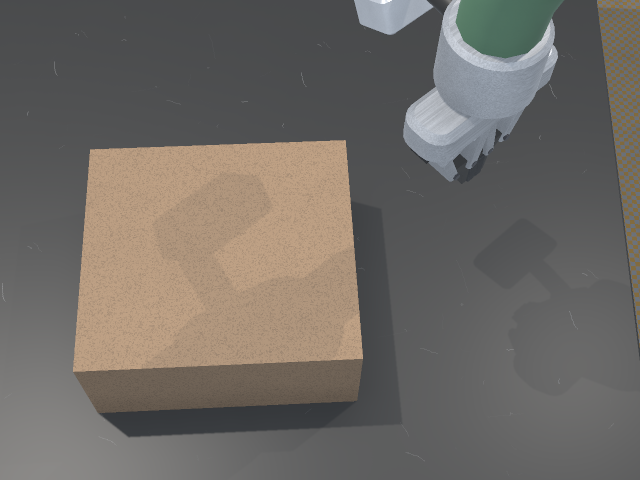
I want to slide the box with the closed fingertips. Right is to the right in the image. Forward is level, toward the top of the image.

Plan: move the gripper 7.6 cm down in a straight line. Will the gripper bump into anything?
No.
